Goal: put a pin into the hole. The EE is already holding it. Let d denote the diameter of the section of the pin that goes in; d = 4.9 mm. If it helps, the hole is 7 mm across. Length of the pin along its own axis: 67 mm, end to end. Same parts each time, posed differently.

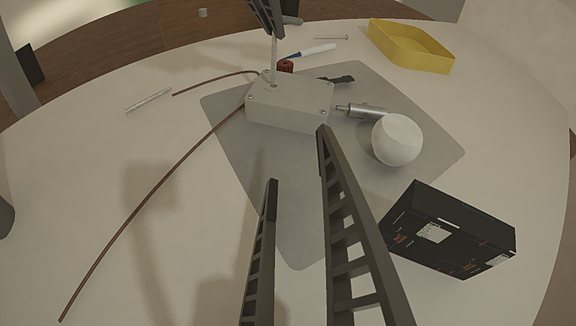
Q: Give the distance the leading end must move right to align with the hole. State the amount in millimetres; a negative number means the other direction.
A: +1.0
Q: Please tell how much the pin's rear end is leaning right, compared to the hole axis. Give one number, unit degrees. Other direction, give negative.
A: 0
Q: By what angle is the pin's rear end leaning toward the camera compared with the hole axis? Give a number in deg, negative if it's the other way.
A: 0
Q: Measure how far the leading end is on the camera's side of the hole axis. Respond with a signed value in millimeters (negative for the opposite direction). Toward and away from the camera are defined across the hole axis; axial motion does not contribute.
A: +0.8
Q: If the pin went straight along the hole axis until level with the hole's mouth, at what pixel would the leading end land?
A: (272, 85)

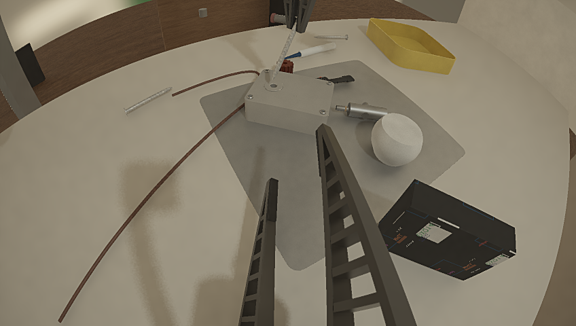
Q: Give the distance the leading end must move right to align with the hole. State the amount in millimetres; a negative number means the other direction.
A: +1.2
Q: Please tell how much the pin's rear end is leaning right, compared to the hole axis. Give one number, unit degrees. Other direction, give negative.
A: +20
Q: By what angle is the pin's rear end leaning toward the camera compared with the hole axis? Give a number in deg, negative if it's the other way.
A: -20
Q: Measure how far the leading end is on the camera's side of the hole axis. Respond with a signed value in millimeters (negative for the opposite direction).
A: +3.8
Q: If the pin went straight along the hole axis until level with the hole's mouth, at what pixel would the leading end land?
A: (272, 87)

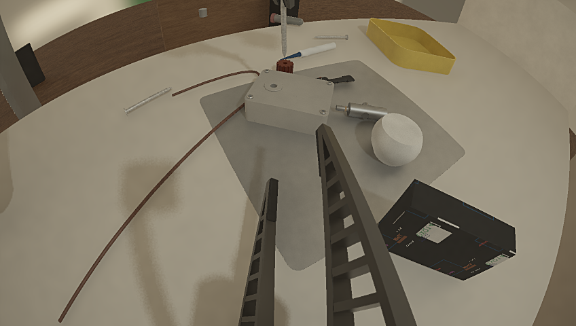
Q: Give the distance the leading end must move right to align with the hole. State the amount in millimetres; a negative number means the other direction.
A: -9.4
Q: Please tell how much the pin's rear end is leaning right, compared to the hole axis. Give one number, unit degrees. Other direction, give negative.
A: -5
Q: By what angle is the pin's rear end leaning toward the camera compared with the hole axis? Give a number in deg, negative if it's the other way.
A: +2
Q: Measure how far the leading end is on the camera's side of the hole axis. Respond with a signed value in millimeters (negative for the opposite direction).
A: -8.0
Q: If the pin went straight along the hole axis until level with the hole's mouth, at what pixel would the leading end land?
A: (282, 81)

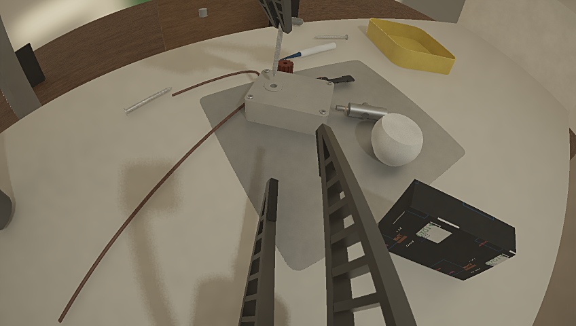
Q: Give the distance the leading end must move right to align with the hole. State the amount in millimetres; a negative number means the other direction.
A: +0.2
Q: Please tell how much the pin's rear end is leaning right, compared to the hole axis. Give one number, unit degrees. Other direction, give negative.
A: +5
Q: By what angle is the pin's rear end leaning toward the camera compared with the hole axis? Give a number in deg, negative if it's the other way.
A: +4
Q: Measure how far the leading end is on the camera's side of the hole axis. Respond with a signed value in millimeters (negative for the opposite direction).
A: -4.3
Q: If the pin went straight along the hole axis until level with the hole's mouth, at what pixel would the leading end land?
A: (273, 83)

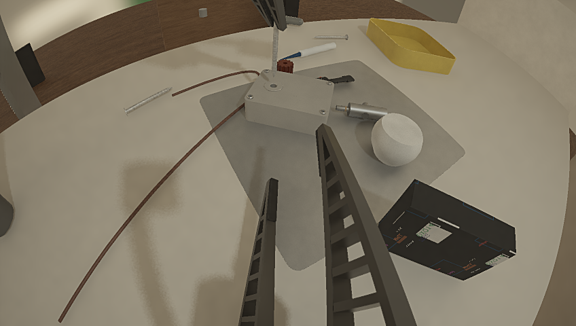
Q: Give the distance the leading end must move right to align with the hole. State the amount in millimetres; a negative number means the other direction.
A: 0.0
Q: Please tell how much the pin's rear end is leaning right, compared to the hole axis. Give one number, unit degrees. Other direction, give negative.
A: 0
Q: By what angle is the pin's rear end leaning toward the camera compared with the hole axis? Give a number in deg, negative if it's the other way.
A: 0
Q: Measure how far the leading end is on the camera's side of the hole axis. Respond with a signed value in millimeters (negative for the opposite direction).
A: 0.0
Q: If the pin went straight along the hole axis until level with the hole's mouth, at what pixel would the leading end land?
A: (273, 85)

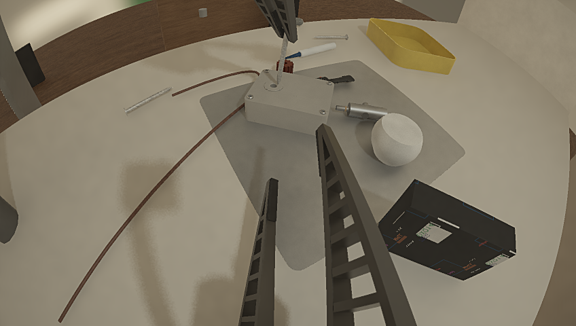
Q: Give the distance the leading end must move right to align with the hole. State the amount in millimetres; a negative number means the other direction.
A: -4.5
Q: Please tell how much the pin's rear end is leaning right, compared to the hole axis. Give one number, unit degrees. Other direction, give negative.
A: +5
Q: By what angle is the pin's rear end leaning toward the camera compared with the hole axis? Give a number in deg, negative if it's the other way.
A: +5
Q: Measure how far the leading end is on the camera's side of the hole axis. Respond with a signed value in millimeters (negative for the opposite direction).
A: -1.3
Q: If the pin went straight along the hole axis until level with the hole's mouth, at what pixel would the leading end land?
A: (277, 84)

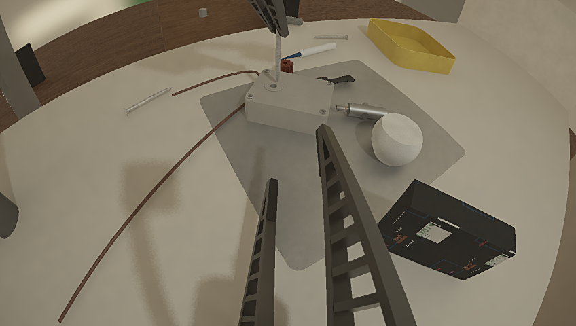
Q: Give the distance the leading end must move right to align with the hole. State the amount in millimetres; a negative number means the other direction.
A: -3.8
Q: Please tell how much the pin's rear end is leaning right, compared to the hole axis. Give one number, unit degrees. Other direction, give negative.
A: -2
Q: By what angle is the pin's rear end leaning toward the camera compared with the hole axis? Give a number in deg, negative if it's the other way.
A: +2
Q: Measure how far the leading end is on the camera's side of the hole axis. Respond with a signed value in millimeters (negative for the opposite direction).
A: -4.1
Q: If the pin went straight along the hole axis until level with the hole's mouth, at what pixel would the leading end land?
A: (277, 83)

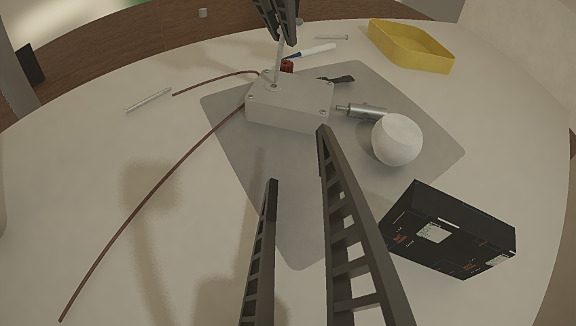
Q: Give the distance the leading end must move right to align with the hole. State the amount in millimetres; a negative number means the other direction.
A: -1.4
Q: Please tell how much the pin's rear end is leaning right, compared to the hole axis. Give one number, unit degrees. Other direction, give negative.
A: +4
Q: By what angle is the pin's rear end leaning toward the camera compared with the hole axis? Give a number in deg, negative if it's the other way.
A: +14
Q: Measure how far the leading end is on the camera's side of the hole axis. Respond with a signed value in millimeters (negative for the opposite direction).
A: -0.1
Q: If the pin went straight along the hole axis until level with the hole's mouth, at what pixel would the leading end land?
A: (274, 85)
